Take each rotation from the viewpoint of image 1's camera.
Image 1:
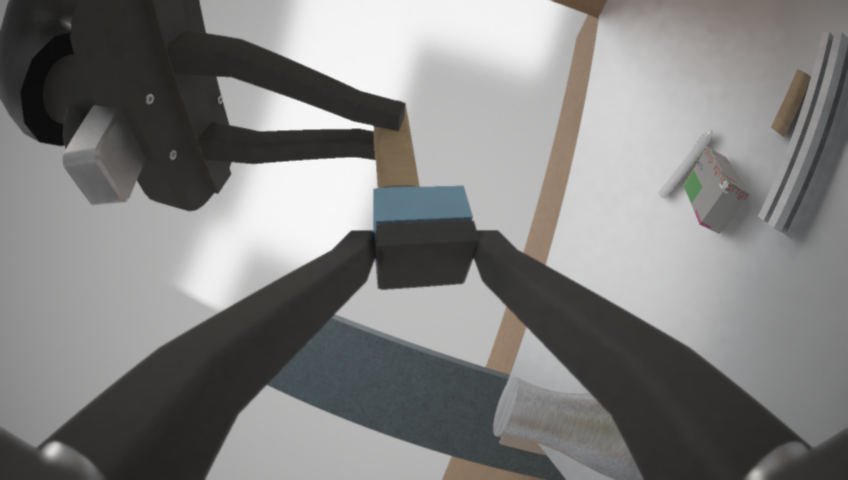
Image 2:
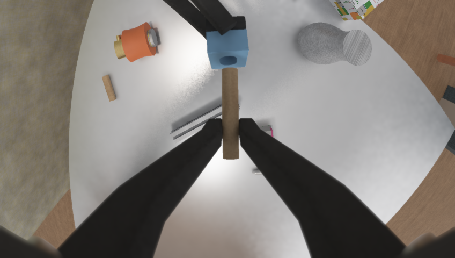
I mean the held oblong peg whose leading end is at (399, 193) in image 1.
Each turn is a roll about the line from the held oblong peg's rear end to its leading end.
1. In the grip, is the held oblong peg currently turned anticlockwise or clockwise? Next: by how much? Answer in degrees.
2° clockwise
